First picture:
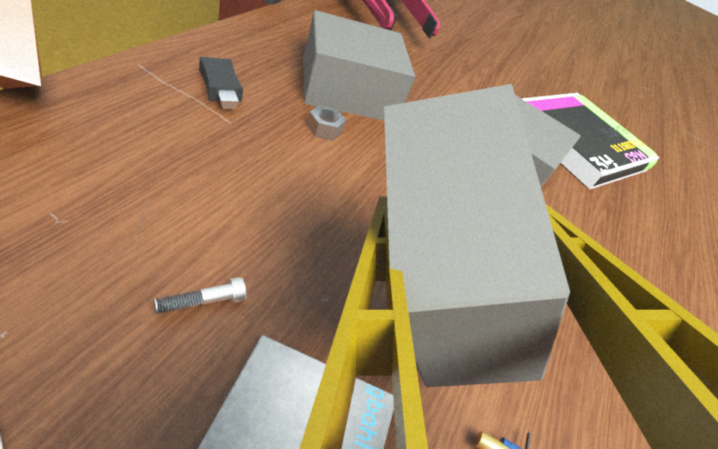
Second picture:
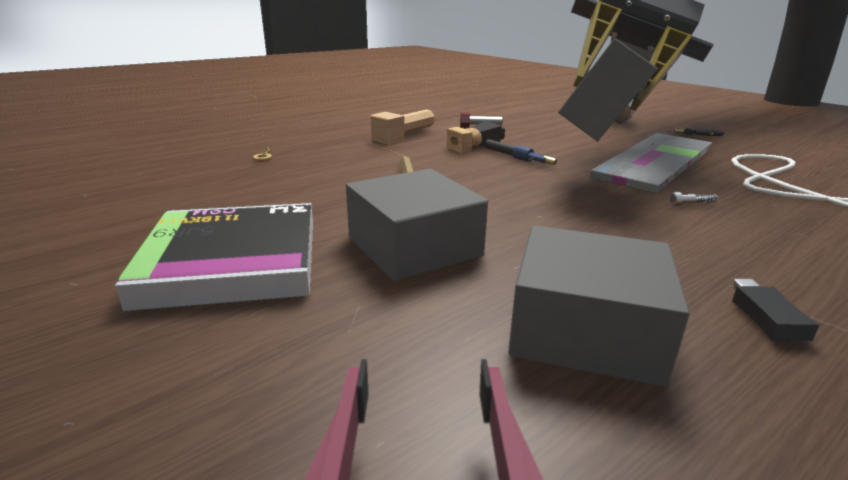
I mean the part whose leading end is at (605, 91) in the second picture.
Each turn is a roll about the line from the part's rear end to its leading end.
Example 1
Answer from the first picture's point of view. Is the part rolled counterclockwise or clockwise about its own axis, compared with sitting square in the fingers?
counterclockwise
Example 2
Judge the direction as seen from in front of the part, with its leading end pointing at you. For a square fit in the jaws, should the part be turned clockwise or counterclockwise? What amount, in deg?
13° counterclockwise
